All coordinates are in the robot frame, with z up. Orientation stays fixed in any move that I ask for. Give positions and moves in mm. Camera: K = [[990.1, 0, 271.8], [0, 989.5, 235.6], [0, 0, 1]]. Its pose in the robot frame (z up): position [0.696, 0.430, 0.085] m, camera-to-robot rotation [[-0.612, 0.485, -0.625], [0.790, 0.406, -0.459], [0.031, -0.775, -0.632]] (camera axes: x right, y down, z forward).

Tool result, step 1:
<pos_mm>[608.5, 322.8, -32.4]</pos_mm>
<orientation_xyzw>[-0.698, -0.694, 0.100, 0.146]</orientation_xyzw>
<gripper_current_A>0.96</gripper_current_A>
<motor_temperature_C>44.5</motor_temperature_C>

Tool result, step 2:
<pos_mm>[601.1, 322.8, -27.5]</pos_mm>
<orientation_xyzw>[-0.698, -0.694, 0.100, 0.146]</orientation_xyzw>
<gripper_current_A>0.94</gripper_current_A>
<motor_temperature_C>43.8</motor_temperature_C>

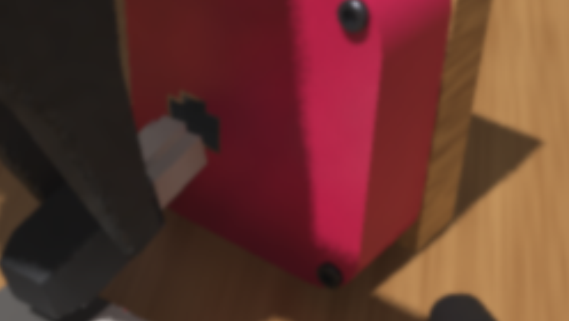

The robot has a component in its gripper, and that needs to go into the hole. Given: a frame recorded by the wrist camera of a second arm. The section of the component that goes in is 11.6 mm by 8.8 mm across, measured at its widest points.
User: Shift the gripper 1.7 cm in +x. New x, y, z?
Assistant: [618.1, 322.8, -27.5]
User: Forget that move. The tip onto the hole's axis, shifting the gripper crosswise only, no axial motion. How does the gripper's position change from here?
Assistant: [0.0, -0.2, 1.7]
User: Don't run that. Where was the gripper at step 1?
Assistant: [608.5, 322.8, -32.4]
